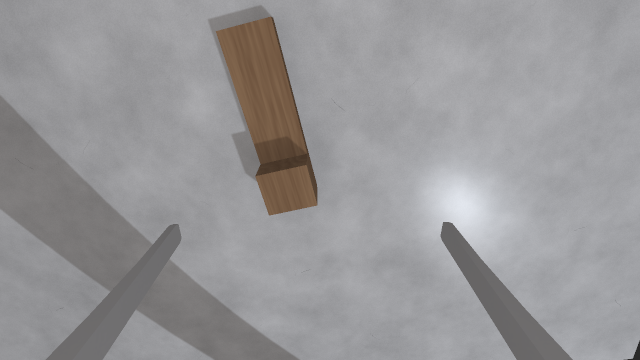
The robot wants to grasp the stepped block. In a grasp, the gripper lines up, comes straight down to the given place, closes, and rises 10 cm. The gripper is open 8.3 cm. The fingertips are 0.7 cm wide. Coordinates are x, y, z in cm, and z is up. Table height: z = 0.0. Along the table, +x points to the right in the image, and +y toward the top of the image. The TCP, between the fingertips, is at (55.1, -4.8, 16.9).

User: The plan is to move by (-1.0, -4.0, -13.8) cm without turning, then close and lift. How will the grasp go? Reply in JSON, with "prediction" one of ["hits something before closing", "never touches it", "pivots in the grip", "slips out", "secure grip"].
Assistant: {"prediction": "secure grip"}

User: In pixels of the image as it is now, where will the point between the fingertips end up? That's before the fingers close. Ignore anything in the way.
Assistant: (301, 174)

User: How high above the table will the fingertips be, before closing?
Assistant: 3.1 cm
